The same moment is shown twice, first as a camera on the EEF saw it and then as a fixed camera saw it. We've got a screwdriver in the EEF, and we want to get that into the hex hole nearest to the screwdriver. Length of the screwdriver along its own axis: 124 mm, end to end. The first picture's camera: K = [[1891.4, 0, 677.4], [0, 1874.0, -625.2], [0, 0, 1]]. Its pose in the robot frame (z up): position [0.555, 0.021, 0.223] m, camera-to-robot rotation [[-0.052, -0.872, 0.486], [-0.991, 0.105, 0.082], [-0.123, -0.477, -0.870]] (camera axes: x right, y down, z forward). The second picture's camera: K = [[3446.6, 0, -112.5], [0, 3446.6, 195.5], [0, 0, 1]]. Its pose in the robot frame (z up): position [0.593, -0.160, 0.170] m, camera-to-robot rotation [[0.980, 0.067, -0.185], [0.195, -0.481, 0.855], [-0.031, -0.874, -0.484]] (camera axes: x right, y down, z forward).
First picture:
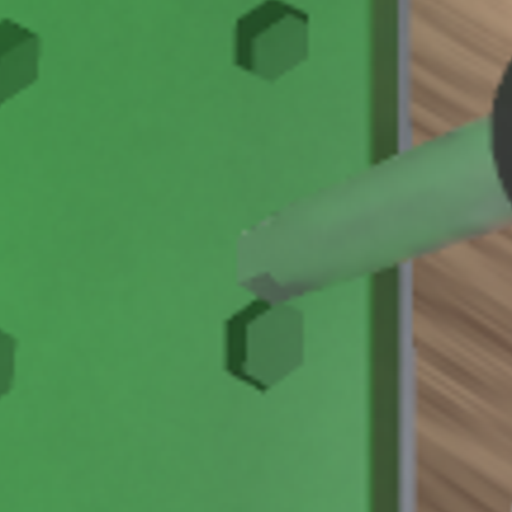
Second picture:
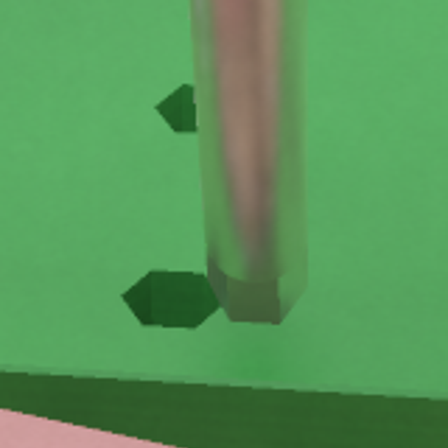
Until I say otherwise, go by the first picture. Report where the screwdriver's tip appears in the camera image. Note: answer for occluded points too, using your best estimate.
(271, 259)
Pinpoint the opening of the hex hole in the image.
(264, 341)
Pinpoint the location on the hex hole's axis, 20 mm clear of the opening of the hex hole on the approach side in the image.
(221, 332)
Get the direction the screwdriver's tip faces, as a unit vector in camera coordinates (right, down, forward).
[-0.48, 0.47, 0.74]
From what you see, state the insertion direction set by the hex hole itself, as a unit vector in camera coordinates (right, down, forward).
[0.00, 0.49, 0.87]
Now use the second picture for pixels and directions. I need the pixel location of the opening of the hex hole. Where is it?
(173, 299)
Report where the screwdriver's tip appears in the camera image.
(257, 285)
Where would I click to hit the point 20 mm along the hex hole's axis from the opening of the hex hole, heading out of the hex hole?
(172, 101)
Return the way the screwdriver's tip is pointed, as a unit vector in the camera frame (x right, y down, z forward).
[0.11, 0.42, 0.90]
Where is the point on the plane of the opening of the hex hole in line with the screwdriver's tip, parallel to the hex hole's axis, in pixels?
(257, 311)
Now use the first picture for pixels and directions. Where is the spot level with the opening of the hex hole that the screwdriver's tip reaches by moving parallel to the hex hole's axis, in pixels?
(277, 261)
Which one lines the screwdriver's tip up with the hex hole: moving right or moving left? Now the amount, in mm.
0 mm
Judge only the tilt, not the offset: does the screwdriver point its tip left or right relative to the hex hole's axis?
left
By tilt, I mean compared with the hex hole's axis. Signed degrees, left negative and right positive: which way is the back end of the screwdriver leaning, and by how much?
+28.7°
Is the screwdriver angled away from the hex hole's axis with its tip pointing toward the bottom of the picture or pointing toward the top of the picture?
down
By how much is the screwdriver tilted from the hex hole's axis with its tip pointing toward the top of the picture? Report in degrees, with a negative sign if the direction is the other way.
-3.0
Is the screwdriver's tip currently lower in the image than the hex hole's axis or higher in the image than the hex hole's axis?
higher
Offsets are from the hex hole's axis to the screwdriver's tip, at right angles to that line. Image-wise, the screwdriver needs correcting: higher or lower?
Lower
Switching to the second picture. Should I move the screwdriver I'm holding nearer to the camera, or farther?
I should move it farther.
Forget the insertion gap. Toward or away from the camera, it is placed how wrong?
Too much toward the camera
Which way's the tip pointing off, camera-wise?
Away from the camera.
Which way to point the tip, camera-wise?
Toward the camera.
